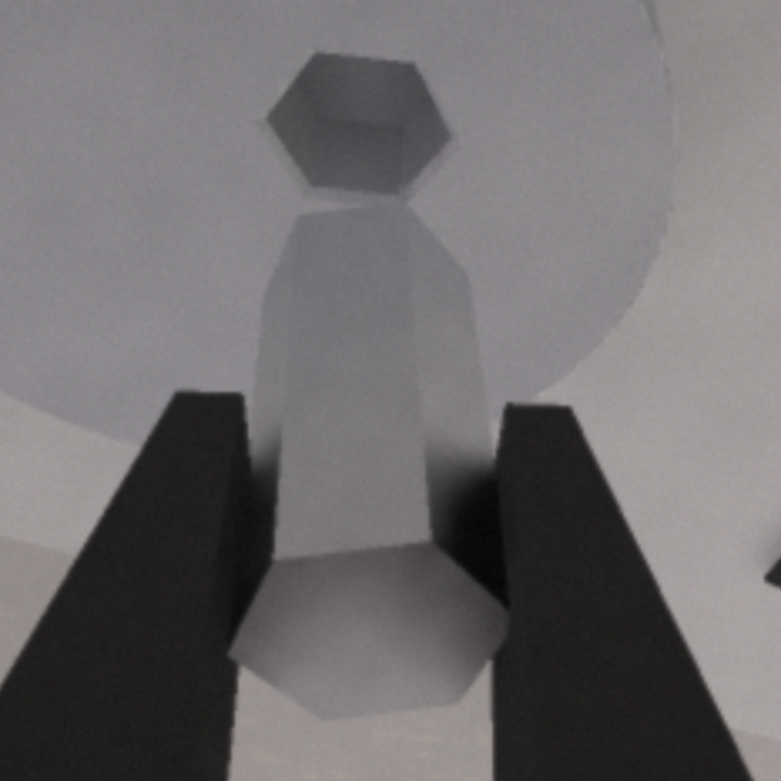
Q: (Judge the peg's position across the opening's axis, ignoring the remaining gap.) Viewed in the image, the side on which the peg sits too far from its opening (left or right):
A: Right
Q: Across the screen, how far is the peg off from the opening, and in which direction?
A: 1.8 mm to the right
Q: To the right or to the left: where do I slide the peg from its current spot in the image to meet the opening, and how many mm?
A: To the left, 1.8 mm
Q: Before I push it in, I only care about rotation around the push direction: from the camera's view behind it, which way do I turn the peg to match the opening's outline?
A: Clockwise
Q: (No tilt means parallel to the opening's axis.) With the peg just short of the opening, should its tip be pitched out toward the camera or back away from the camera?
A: Out toward the camera
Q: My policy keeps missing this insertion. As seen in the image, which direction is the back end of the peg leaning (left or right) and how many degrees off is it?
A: Right, 2 degrees
